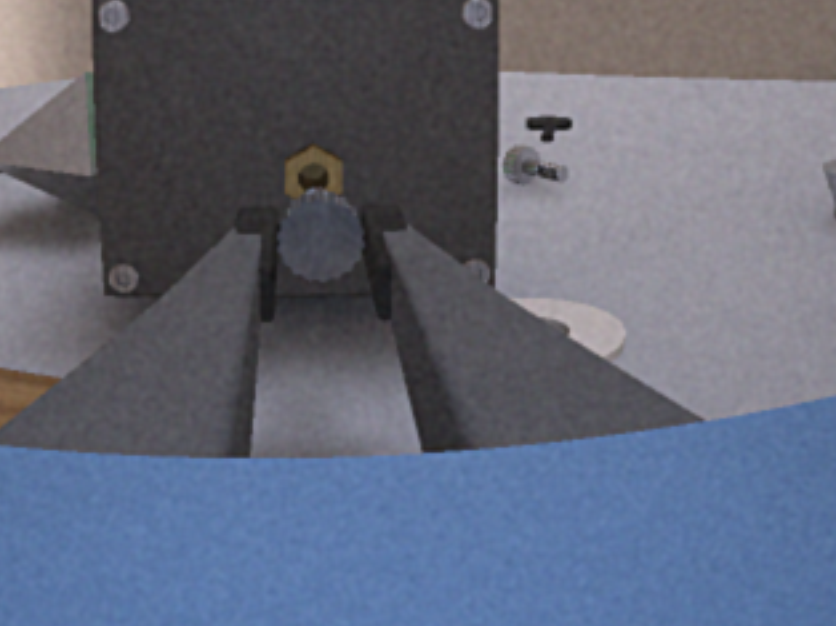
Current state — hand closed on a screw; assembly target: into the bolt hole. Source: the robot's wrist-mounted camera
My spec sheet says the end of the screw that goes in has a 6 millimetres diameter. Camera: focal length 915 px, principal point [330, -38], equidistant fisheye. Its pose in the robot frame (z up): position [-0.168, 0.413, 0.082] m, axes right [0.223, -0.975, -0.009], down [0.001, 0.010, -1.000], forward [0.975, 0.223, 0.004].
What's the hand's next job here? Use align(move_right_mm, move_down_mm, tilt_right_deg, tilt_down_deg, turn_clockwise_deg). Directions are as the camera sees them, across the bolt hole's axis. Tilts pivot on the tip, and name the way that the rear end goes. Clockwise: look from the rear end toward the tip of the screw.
align(-0.2, -0.1, 0, 0, 0)

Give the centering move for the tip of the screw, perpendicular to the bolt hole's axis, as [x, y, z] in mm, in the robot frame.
[-0.1, 0.2, 0.1]

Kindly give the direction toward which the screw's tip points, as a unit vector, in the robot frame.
[0.97, 0.26, 0.00]
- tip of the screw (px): [317, 202]
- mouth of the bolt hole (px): [313, 178]
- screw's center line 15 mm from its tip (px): [319, 224]
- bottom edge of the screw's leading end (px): [317, 216]
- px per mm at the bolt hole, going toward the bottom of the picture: 4.6
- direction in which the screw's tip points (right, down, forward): [-0.04, 0.00, 1.00]
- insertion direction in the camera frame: [-0.04, 0.00, 1.00]

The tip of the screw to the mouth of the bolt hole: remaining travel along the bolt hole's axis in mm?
Unclear when looking along the axis: roughly 14 to 34 mm. A look from the side would settle it.
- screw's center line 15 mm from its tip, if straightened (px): [319, 224]
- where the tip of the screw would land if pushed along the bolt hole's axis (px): [314, 178]
